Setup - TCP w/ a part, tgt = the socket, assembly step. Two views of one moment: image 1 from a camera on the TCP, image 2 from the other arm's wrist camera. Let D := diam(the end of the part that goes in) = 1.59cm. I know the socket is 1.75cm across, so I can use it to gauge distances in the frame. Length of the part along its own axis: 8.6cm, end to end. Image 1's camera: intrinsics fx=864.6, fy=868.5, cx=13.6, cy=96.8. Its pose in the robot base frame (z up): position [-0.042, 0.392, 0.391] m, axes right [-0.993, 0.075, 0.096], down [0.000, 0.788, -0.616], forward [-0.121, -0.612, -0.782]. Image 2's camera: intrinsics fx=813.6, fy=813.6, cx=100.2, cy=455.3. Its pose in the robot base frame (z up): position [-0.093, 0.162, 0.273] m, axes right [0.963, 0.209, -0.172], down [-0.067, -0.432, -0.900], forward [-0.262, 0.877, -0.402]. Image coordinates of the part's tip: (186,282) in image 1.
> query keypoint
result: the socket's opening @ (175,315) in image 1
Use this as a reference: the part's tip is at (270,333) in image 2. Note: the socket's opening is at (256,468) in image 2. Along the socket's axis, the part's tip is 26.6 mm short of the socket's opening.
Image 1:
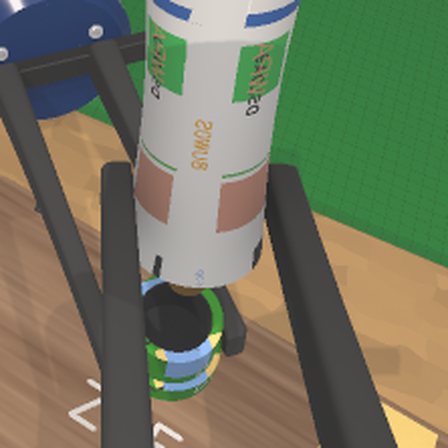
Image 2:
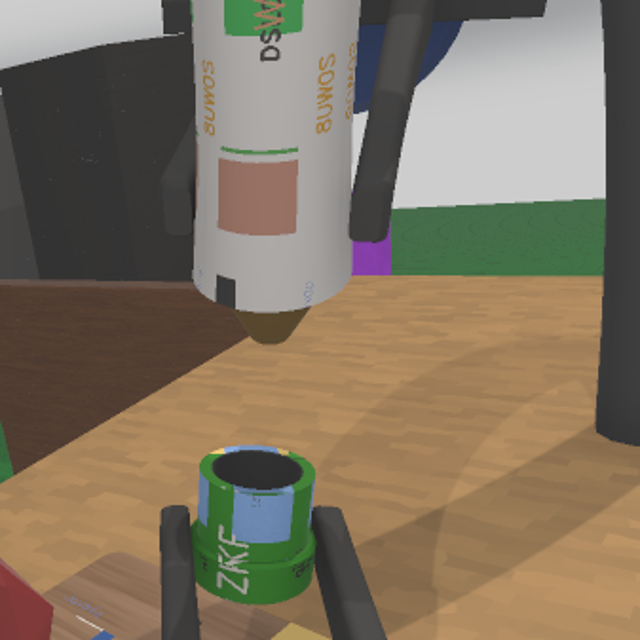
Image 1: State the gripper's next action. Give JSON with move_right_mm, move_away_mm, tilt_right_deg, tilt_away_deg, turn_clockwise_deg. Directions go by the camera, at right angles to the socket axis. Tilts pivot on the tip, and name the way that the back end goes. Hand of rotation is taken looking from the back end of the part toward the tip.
{"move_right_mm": -0.9, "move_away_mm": 3.6, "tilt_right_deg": 4, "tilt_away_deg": -18, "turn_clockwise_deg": 0}
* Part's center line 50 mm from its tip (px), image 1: (210,89)
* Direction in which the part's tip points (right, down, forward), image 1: [0.03, 0.82, 0.58]
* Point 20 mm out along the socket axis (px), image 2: (264,373)
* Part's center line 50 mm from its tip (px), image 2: (274,49)
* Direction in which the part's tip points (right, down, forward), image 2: [0.13, 0.74, 0.66]
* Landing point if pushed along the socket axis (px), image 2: (260,461)
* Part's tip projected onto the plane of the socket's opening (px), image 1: (175,330)
